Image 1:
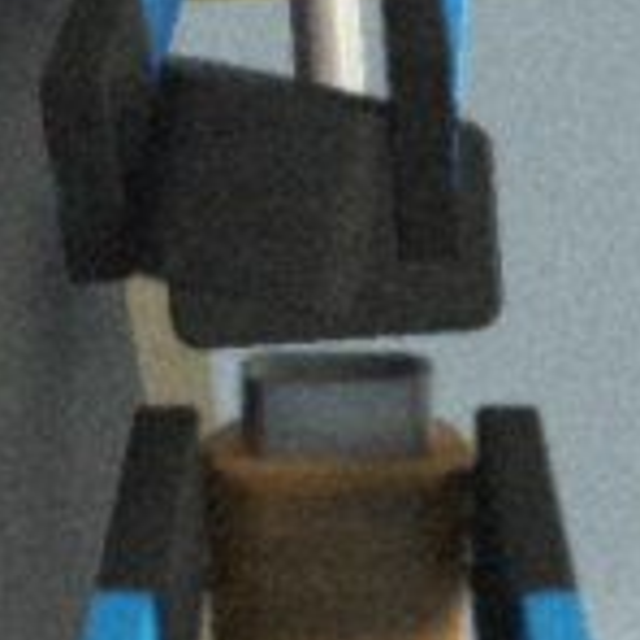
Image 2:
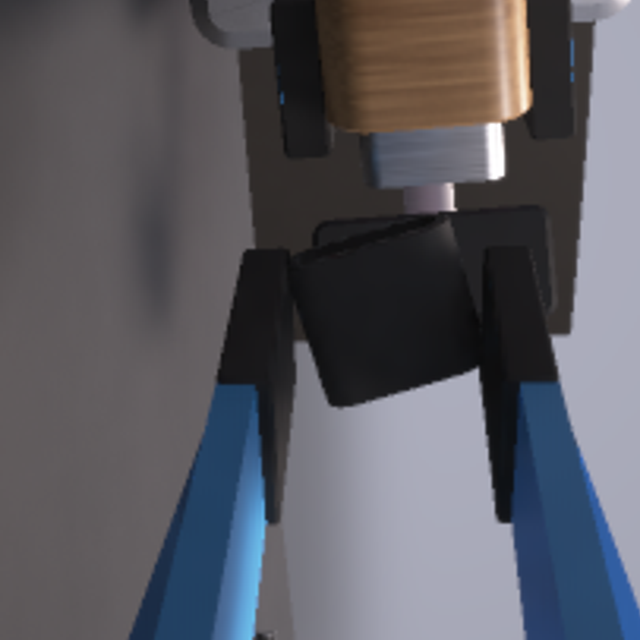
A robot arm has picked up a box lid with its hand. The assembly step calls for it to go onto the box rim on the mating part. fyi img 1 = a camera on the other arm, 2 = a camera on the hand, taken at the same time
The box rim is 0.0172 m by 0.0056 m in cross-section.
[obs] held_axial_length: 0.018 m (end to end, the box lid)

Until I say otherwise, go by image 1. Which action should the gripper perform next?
Tilt the box lid's back end 12.5° to the left and 10.0° toward the viewer, pivoting on its leading end. Turn it 3.1° anticlockwise, as seen from its back end. Shift the box lid 9 mm to the right and 5 mm toward the viewer. Then slide it straight on.
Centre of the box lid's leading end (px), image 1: [236, 284]
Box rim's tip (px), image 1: [337, 366]
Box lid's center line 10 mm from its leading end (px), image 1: [259, 176]
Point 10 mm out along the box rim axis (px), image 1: [337, 262]
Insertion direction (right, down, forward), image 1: [0.00, 0.89, 0.46]
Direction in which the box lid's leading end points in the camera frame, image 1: [-0.21, 0.94, 0.28]
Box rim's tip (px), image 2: [433, 176]
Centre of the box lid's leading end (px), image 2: [364, 239]
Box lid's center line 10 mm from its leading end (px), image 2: [388, 316]
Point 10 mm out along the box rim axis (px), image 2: [439, 251]
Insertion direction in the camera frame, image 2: [-0.09, -0.93, -0.35]
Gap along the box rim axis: 6 mm
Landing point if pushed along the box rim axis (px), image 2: [360, 195]
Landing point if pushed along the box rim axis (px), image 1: [238, 342]
